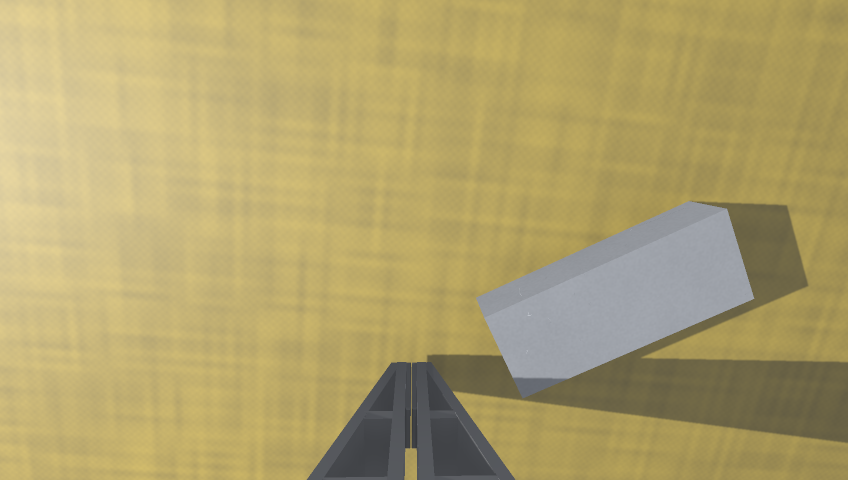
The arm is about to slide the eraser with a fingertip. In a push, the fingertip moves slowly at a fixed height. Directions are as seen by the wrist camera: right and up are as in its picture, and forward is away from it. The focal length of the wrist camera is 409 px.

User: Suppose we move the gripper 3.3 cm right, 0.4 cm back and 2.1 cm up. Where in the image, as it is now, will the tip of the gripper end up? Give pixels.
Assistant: (541, 302)

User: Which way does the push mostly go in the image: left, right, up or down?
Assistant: right

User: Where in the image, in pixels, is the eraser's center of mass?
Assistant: (607, 298)

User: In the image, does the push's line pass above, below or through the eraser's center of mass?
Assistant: Above it

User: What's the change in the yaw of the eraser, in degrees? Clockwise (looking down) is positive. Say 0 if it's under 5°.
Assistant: 12
